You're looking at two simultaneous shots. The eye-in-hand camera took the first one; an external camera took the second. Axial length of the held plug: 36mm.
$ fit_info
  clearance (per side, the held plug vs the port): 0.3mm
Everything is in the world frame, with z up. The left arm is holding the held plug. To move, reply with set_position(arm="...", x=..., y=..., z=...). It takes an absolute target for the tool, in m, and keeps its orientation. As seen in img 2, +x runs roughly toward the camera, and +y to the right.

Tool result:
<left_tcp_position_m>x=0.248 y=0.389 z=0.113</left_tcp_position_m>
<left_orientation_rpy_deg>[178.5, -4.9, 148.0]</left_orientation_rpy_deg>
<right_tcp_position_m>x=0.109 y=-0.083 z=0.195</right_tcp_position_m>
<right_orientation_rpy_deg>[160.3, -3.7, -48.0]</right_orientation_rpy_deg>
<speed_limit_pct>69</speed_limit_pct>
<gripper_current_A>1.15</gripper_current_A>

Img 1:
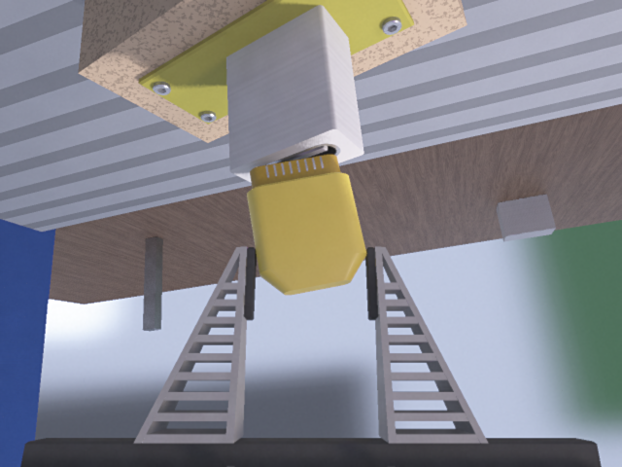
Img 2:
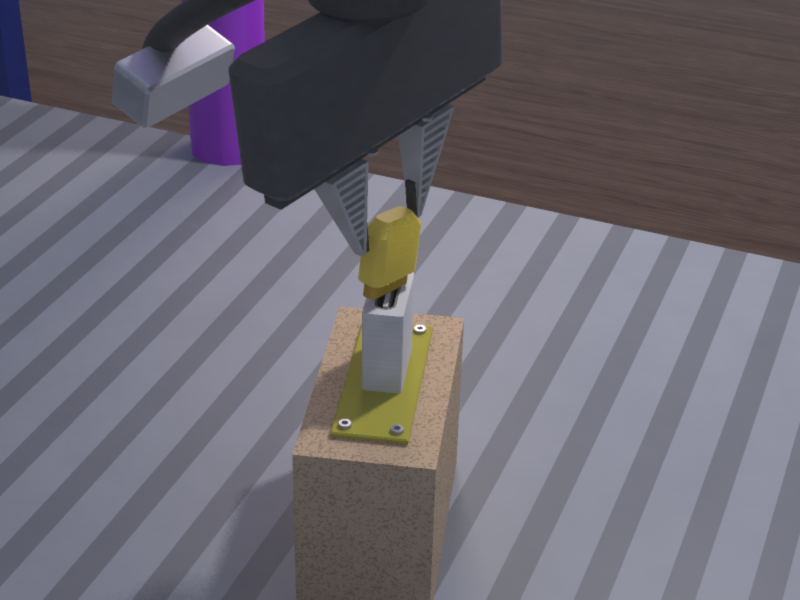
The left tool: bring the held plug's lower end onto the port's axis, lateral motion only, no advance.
set_position(arm="left", x=0.248, y=0.391, z=0.113)
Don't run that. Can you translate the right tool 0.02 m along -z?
set_position(arm="right", x=0.109, y=-0.083, z=0.175)
